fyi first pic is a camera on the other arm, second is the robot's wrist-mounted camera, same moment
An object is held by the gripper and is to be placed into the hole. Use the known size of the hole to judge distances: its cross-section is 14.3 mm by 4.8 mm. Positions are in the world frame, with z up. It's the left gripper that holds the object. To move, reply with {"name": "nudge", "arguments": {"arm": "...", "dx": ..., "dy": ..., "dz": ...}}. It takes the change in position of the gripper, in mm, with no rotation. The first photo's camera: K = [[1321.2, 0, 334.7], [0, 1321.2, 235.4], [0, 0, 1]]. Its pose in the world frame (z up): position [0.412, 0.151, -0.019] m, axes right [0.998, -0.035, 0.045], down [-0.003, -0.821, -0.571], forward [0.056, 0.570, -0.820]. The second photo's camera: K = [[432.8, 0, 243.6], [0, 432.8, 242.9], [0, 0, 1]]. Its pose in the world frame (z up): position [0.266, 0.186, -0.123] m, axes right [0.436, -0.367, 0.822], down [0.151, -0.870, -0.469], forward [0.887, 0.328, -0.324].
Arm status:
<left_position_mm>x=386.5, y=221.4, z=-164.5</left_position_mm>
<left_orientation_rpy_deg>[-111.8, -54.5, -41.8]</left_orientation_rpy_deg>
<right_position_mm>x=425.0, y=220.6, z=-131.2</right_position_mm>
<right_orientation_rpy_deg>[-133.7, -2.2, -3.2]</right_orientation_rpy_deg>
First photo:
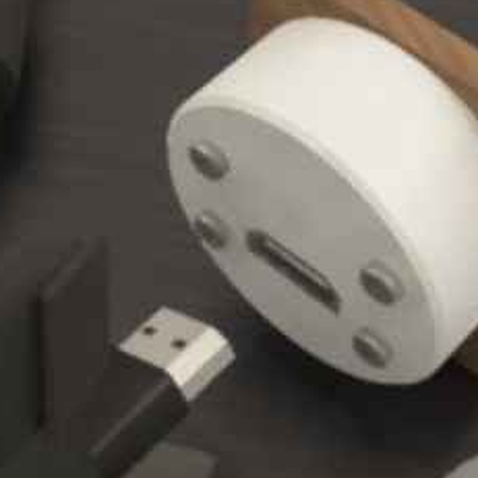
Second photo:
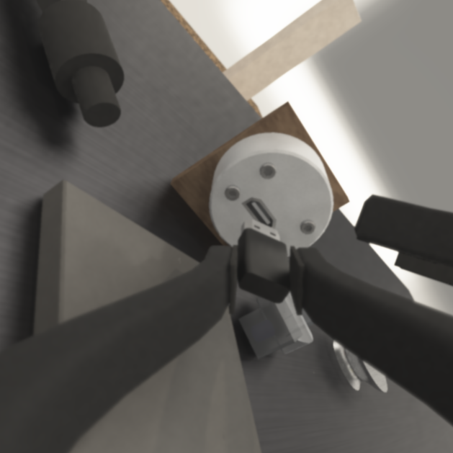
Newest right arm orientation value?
[-133.7, -2.2, -3.2]

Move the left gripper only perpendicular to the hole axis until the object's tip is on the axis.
{"name": "nudge", "arguments": {"arm": "left", "dx": 2.0, "dy": -1.8, "dz": -1.7}}
